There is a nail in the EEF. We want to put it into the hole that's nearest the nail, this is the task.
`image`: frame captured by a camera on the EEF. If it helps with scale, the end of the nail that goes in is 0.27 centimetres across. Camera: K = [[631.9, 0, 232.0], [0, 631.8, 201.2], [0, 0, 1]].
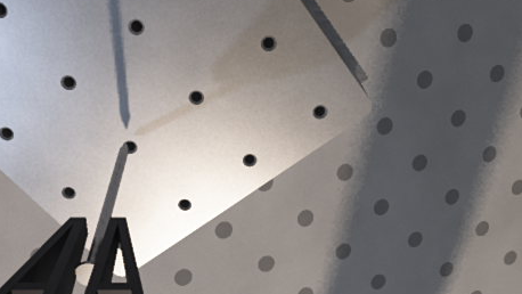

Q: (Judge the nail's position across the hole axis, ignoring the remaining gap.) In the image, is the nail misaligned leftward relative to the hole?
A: Yes
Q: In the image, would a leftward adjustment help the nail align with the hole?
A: No
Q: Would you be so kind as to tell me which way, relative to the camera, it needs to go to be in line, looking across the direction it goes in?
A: Away from the camera
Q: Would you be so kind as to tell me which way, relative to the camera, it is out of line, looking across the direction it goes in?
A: Toward the camera
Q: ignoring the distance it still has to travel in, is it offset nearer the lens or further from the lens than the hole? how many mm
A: nearer the lens, 2 mm
